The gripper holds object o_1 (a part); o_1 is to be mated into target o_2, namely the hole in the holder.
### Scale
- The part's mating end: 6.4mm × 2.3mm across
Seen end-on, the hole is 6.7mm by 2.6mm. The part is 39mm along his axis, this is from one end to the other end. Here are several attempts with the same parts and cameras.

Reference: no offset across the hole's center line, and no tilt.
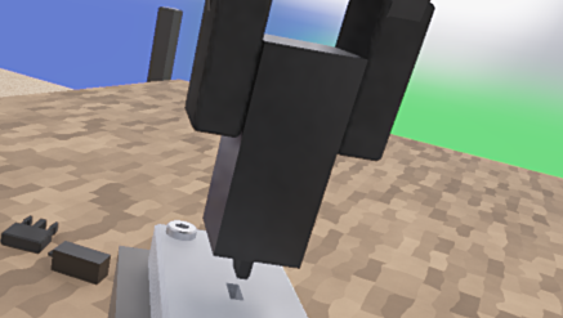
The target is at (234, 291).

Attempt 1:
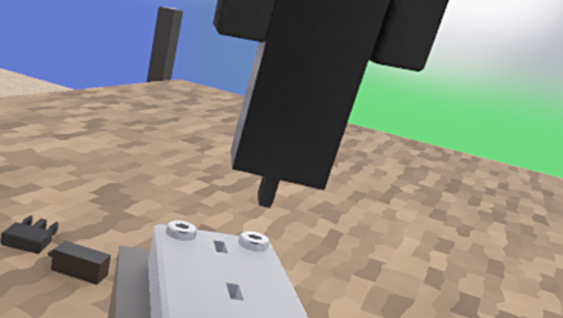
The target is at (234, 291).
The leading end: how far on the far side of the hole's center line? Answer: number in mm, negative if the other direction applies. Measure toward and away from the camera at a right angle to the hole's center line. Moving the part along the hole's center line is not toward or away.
1
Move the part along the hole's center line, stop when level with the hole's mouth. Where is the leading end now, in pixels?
(239, 289)
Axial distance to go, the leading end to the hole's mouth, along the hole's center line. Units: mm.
17 mm

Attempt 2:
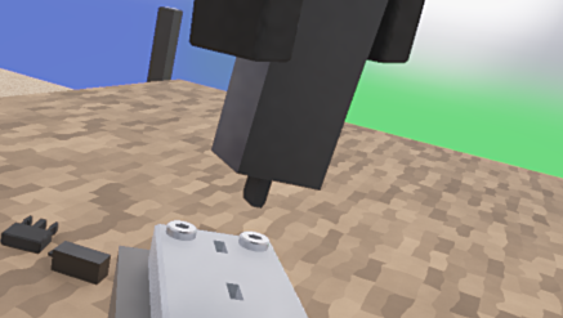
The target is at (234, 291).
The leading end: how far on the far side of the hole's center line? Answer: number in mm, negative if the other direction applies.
5
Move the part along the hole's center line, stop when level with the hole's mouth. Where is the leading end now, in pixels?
(231, 279)
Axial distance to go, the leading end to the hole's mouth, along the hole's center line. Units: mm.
16 mm

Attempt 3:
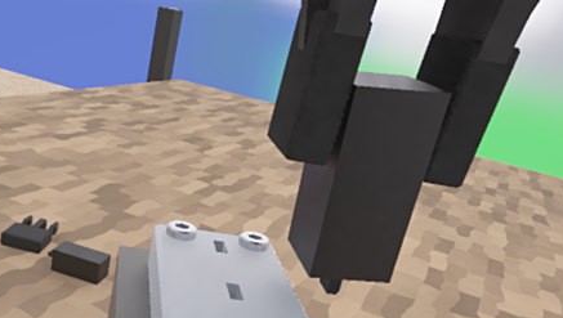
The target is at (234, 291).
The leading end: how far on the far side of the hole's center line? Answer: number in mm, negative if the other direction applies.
13
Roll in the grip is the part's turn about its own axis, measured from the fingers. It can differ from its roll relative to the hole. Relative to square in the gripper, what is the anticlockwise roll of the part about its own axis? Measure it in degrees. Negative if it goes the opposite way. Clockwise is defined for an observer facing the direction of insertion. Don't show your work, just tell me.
0
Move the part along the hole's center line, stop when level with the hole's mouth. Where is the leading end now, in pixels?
(326, 290)
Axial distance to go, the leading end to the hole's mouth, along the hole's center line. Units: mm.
1 mm

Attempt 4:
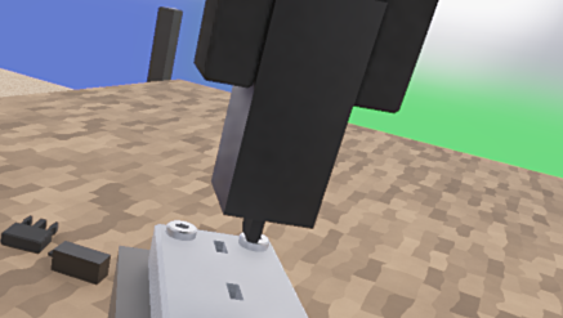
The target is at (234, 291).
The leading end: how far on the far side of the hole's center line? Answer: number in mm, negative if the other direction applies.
0
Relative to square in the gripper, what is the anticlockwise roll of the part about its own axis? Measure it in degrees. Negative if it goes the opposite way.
0
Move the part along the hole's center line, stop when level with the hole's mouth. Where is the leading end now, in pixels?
(234, 291)
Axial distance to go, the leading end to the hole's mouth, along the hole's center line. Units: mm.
11 mm

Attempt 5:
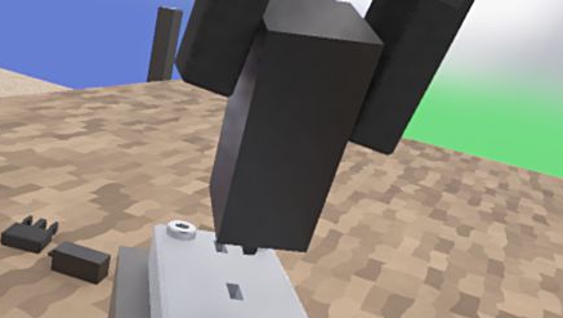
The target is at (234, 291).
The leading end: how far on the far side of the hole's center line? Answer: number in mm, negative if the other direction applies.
0
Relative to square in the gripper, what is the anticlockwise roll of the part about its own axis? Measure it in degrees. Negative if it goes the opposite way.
3
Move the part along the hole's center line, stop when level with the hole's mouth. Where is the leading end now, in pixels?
(234, 291)
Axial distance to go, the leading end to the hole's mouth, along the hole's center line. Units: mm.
9 mm
